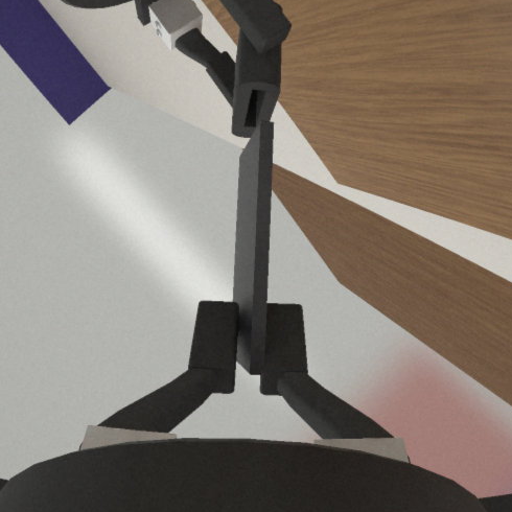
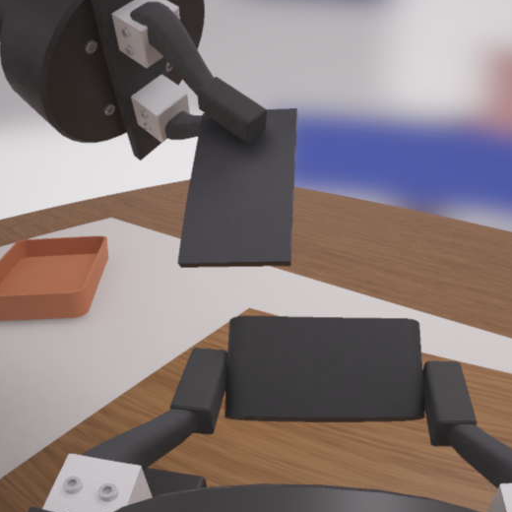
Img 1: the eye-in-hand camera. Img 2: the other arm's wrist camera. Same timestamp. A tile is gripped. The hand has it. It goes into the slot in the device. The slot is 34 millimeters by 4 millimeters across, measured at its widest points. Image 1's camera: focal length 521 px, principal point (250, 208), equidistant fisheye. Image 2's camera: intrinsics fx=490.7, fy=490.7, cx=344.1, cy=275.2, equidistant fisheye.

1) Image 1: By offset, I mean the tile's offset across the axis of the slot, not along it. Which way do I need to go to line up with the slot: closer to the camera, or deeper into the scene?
Deeper into the scene.
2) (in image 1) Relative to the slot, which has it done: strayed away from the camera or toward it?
toward
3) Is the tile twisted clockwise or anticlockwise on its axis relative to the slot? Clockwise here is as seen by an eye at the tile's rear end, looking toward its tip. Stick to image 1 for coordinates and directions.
clockwise
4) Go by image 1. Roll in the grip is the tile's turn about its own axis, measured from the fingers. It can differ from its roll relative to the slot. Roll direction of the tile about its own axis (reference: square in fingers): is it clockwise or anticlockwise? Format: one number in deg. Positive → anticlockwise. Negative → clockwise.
-10
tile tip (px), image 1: (254, 140)
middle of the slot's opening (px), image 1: (254, 110)
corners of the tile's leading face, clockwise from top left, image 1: (260, 120), (274, 121), (250, 156), (239, 155)
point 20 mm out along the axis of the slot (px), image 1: (251, 172)
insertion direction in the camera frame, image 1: [0.04, -0.99, 0.16]
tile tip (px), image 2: (233, 265)
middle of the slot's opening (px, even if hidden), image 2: (311, 323)
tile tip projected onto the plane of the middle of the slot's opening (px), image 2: (229, 320)
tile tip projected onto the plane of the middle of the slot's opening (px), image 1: (257, 82)
